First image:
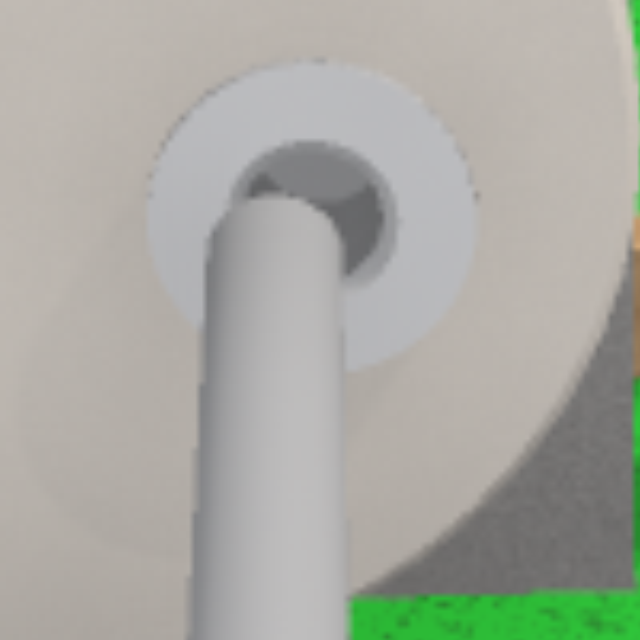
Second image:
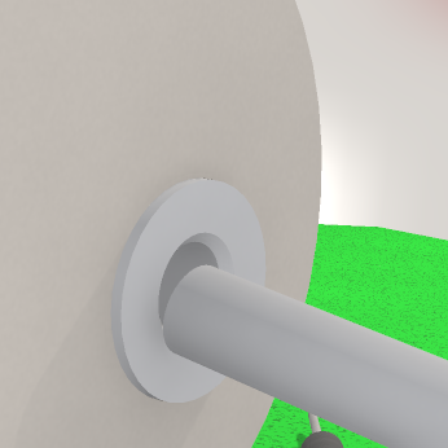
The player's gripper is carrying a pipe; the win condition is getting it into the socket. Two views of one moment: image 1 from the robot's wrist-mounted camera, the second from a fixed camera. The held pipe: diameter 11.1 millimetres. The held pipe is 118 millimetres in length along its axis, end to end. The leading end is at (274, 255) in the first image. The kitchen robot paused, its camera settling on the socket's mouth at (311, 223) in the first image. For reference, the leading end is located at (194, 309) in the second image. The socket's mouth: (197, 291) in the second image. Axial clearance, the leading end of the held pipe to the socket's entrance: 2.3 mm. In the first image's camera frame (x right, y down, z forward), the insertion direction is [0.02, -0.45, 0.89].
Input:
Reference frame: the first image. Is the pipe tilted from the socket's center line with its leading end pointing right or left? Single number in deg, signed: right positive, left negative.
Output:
-3
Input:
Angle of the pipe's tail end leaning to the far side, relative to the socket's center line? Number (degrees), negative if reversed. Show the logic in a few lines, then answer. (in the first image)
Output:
If it were straight, the pipe would be seen about 22° from end-on
It's seen about 30° from end-on
Its tail end leans 30 - 22 = 8° to the far side, so its leading end points to the near side
Final answer: 8
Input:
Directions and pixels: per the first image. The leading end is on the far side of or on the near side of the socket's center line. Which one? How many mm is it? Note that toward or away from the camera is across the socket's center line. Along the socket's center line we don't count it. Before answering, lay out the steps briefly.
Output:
The first image: leading end at (274, 255), socket at (311, 223)
The second image: leading end at (194, 309), socket at (197, 291)
Let g be the gap along the axis, d the offset away from the first image's camera, and s the offset to the right in the first image
s ≈ -2.7 mm
In the first image it looks 2.9 mm out along the axis: 0.36 g + 0.93 d + 0.01 s = 2.9
In the second image it looks 0.1 mm out along the axis: 0.79 g - 0.01 d + 0.61 s = 0.1
Solving: g = 2.2 mm, d = 2.3 mm
Final answer: Far side, 2.3 mm
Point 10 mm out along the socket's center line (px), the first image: (307, 268)
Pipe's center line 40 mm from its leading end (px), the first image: (270, 535)
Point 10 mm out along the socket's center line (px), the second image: (263, 305)
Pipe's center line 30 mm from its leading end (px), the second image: (403, 397)
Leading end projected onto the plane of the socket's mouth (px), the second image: (179, 306)
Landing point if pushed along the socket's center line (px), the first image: (276, 244)
